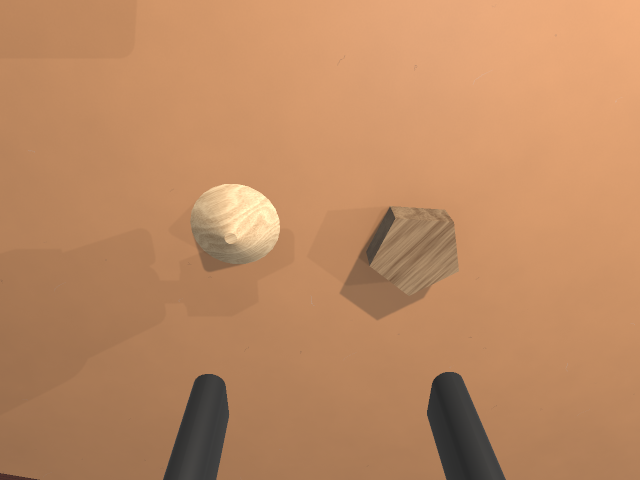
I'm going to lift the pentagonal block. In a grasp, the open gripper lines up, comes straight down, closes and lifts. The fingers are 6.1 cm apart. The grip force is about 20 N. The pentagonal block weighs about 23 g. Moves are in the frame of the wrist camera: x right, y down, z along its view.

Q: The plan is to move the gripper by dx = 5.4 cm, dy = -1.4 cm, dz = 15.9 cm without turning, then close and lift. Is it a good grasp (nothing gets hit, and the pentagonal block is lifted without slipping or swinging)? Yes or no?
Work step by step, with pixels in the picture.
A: Open fingertips: (359, 289) and (448, 289)
Their height above the table: 0.3 cm
Way in: clear.
The fingers overlap it by 1.5 cm from their tips.
They only catch its edge, so the first finger pushes it aside.
Answer: No

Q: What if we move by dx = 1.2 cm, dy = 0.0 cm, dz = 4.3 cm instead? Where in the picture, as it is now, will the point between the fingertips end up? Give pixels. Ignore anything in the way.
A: (356, 356)

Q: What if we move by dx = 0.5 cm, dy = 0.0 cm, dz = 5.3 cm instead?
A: (337, 350)

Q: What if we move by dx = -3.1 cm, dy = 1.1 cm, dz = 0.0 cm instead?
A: (228, 431)

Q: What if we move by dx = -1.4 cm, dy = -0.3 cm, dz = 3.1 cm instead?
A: (290, 359)

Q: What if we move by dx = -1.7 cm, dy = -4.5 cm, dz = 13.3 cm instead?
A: (296, 243)

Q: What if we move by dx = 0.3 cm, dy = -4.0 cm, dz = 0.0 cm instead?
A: (339, 265)

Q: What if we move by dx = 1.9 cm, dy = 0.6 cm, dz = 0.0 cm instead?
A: (389, 416)
